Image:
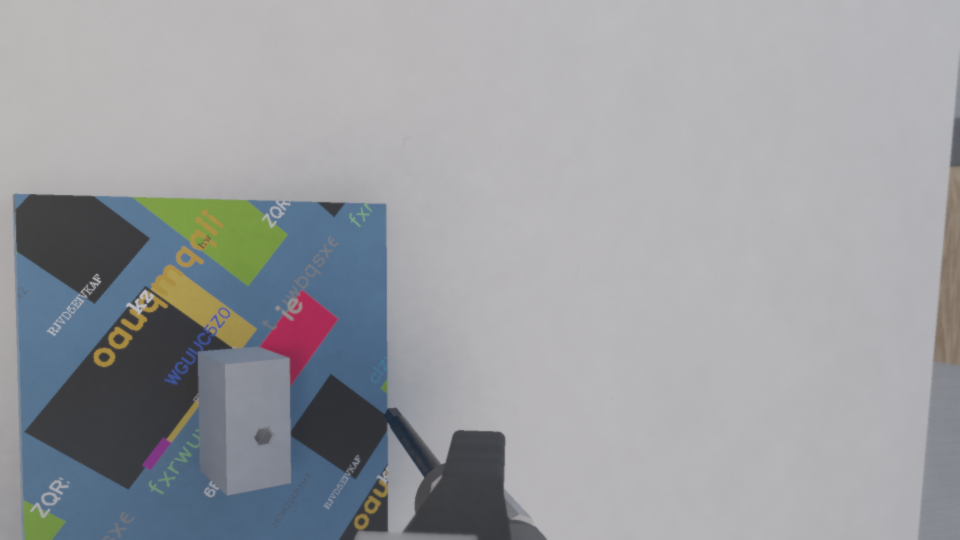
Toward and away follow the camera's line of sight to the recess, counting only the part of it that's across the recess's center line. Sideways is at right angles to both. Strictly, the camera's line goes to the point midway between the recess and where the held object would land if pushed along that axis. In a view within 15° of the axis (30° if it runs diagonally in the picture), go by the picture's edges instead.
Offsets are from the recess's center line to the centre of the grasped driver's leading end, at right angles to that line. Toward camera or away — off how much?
19 mm away from the camera.
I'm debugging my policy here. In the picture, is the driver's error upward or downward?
Upward
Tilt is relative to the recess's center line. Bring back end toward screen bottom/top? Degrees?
Toward screen top, 11°
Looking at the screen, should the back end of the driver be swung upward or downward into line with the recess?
upward
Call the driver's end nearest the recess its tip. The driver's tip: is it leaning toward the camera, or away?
away
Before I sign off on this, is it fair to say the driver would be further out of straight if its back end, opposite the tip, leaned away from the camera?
No
